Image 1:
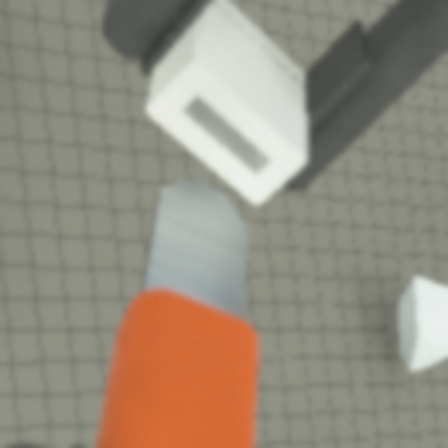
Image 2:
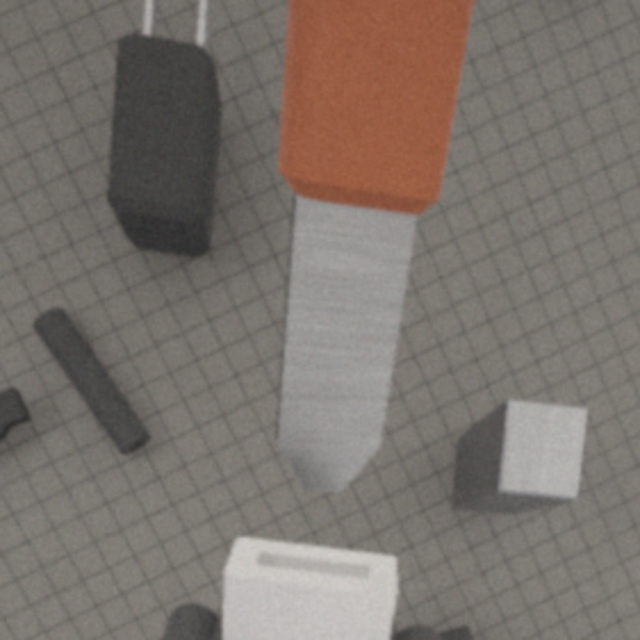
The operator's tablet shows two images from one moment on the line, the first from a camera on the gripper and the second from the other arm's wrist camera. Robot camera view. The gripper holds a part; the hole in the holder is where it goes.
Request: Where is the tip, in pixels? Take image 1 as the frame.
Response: (205, 187)

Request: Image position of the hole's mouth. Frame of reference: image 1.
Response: (227, 136)

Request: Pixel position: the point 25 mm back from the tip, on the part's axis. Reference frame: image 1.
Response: (195, 272)

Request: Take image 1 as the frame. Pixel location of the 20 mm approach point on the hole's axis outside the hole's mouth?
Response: (222, 199)

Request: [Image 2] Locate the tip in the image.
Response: (322, 490)

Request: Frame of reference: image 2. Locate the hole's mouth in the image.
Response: (314, 565)

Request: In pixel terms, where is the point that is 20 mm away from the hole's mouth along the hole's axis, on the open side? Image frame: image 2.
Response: (325, 447)

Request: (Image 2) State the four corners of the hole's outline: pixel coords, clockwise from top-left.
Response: (259, 552), (370, 565), (369, 579), (255, 564)

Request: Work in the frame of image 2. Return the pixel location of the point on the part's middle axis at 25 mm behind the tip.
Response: (342, 325)

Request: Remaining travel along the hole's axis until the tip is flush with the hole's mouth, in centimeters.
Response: 1.11 cm

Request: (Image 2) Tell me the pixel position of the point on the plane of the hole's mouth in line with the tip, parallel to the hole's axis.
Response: (316, 551)

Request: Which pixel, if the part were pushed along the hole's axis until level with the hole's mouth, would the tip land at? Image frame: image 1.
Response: (209, 153)

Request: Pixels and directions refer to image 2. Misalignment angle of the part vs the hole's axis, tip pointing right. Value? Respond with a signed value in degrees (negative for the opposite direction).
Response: -1

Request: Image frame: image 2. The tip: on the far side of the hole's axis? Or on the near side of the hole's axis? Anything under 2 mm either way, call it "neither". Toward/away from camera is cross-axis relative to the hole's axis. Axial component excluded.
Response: Far side

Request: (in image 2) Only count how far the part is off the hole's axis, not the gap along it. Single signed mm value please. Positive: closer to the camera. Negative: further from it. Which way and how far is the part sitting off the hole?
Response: -4.9

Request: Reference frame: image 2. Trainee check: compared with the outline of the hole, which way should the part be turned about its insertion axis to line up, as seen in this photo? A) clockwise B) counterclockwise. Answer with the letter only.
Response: A

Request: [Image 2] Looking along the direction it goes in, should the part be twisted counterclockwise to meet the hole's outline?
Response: No.
